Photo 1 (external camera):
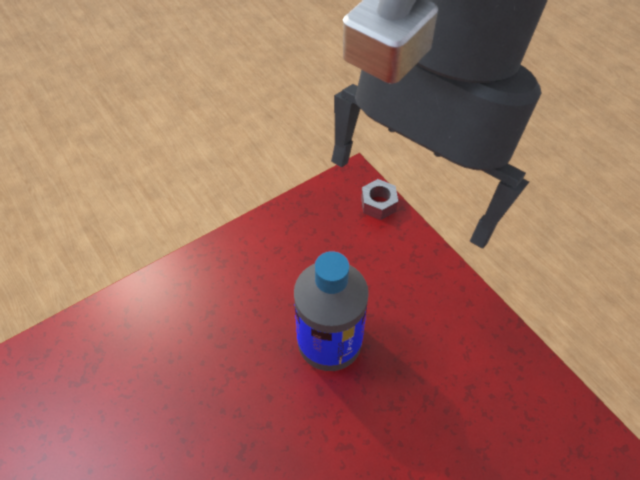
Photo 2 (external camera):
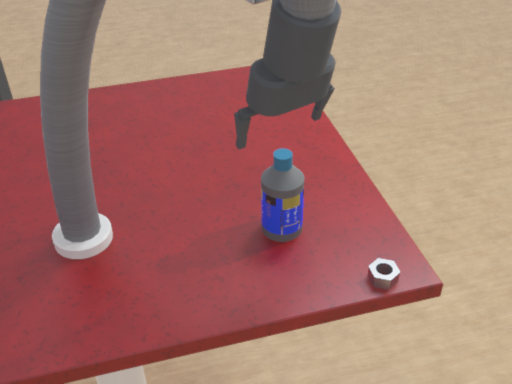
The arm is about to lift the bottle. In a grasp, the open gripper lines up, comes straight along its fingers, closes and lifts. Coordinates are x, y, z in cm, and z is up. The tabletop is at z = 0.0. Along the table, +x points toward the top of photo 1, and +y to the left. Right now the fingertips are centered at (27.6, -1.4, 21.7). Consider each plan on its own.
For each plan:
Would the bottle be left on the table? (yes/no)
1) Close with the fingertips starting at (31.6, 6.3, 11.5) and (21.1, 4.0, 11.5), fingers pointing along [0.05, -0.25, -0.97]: yes
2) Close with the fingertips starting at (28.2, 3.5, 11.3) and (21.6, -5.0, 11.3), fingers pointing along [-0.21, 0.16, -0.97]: yes
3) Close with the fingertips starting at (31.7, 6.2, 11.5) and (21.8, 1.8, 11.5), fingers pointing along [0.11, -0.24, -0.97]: no
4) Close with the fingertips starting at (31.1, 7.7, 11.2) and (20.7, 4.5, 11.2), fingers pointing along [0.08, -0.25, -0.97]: yes
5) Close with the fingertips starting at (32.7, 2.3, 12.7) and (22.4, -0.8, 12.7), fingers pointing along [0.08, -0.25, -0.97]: yes
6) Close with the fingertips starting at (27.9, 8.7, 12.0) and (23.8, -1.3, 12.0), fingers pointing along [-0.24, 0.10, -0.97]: no
